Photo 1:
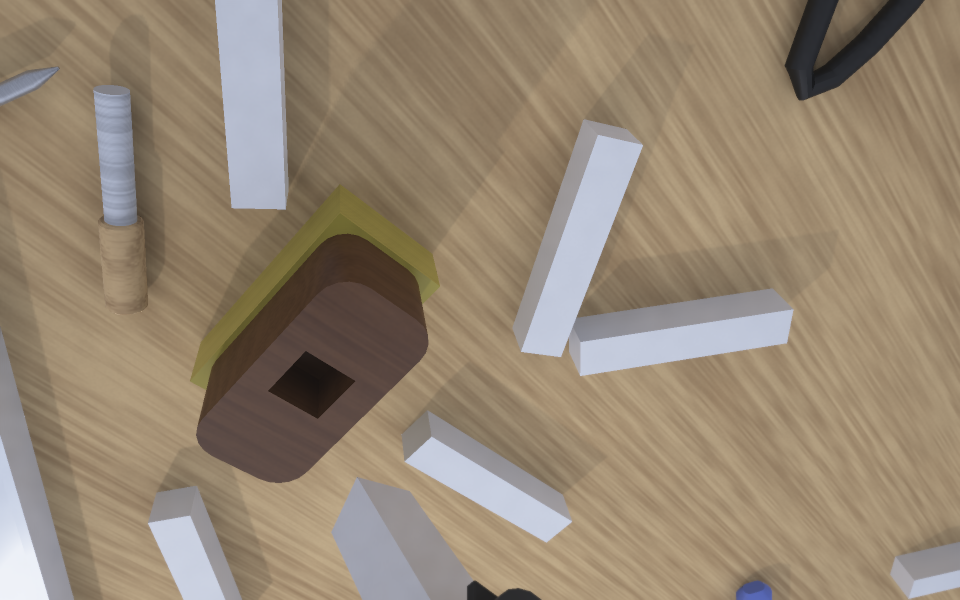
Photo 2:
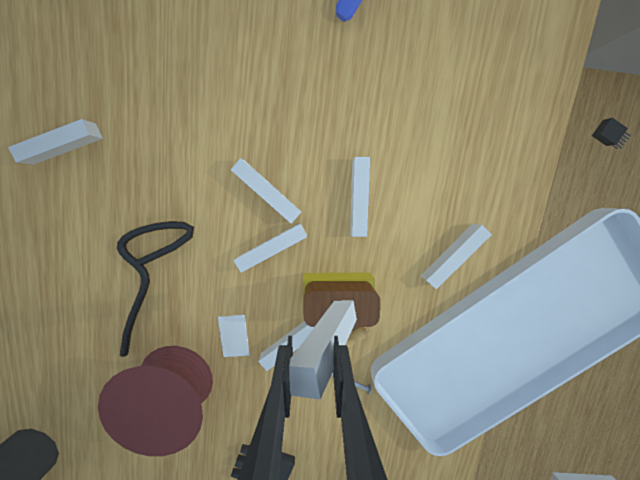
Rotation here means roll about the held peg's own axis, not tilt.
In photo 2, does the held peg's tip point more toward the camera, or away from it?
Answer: away

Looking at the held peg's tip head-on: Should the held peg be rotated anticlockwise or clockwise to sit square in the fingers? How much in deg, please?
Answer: anticlockwise, 11°
